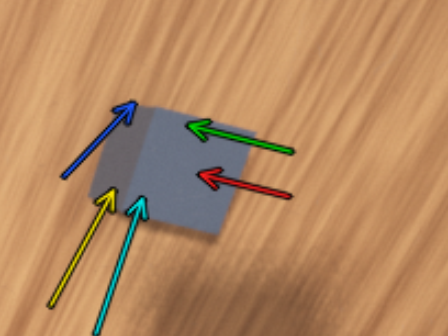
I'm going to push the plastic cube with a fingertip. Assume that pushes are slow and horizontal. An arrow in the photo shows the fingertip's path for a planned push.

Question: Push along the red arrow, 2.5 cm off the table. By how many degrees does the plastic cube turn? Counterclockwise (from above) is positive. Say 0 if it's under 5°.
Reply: 0
